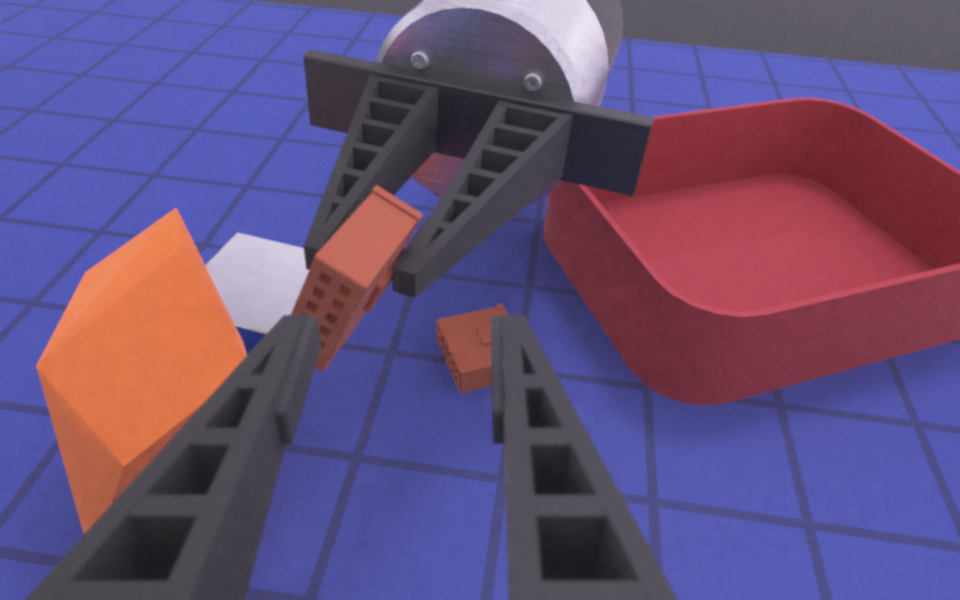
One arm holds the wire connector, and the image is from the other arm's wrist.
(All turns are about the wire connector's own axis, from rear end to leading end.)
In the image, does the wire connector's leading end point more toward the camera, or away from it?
Toward
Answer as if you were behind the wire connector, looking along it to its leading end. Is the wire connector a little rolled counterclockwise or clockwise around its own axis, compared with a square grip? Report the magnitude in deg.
Counterclockwise, 22°
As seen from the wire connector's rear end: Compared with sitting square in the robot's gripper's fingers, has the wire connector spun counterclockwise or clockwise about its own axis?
Counterclockwise
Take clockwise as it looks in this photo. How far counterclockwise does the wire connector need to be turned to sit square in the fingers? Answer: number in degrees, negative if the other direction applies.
+22
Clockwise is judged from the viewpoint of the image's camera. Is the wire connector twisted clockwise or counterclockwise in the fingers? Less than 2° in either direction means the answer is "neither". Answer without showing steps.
Clockwise
